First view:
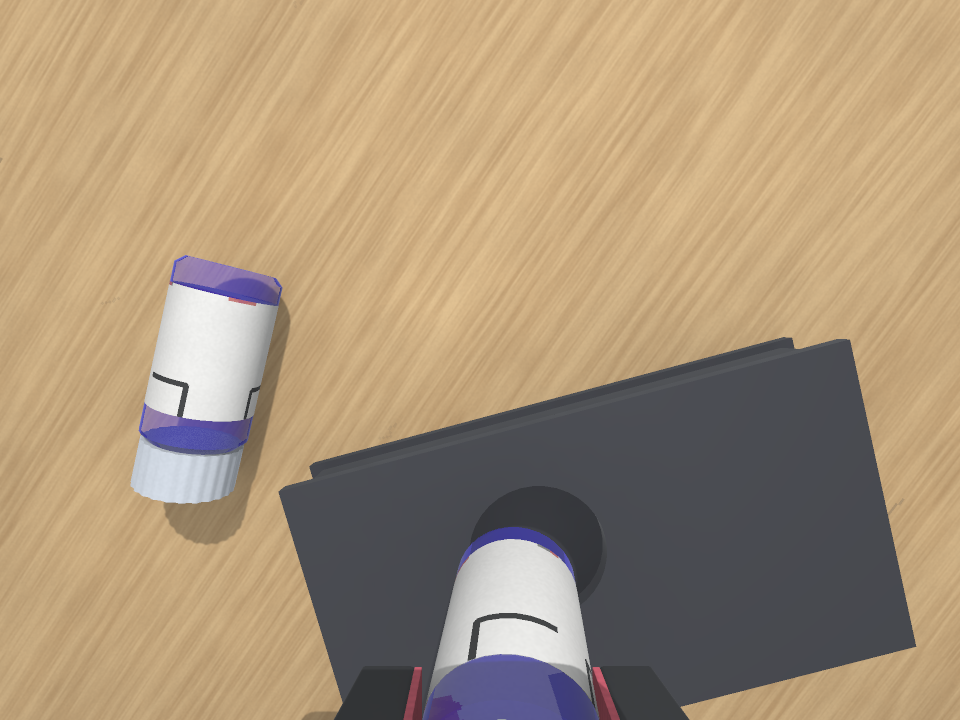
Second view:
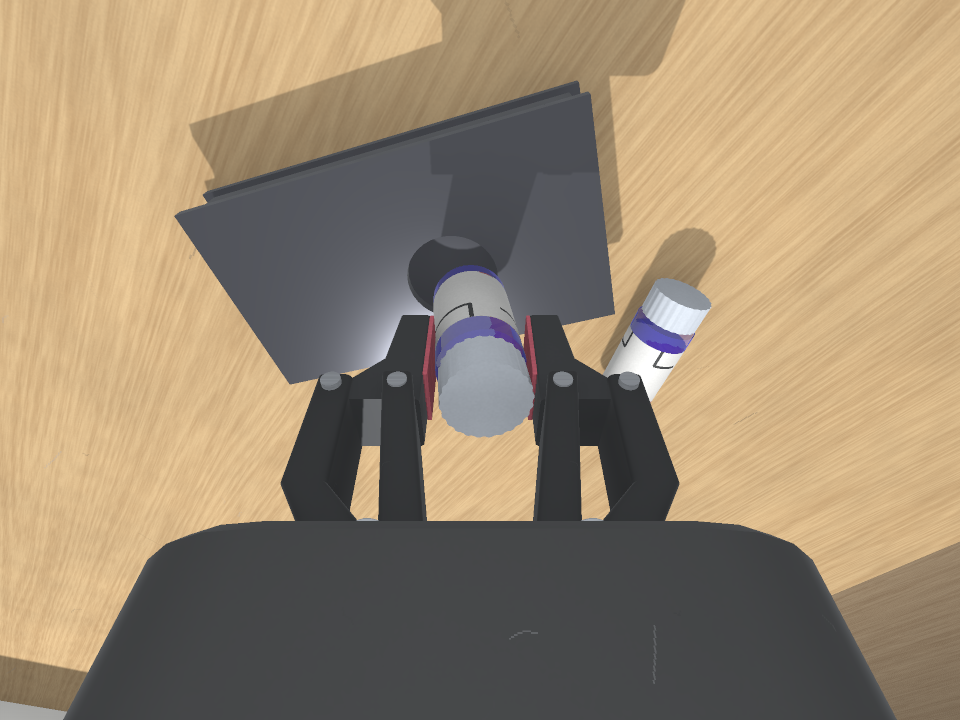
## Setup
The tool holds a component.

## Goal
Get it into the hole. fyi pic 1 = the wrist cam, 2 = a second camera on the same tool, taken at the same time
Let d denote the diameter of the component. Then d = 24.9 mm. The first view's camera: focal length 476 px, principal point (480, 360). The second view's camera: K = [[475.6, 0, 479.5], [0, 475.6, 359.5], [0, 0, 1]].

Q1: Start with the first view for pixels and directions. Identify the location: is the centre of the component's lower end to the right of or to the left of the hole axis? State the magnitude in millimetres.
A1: 6 mm left
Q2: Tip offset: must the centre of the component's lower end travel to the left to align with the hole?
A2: No
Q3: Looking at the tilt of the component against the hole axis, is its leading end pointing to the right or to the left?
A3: Right
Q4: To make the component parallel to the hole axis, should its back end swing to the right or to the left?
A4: Right
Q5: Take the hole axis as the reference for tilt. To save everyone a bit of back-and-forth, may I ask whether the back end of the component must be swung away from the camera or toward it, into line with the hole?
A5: Toward
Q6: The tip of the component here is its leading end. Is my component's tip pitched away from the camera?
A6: No.
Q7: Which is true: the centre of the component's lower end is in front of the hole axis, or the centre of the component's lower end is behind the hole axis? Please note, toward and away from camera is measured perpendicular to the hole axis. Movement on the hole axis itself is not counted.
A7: In front
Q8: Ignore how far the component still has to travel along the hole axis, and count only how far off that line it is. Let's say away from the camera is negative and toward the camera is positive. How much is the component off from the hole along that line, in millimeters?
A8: +2 mm
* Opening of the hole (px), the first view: (538, 553)
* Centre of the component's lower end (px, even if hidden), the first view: (515, 576)
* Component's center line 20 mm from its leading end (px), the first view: (513, 644)
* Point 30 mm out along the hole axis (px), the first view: (559, 633)
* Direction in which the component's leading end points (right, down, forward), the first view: [0.09, -0.15, 0.99]
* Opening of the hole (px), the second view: (452, 278)
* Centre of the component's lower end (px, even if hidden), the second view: (469, 296)
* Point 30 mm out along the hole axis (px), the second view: (448, 324)
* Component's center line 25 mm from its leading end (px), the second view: (475, 333)
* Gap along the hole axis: 12 mm
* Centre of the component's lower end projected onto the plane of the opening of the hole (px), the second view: (470, 280)
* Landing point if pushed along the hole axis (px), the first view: (511, 551)
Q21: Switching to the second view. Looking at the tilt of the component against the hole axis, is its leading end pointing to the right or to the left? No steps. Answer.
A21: Left
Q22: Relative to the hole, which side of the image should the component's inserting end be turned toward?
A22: Right
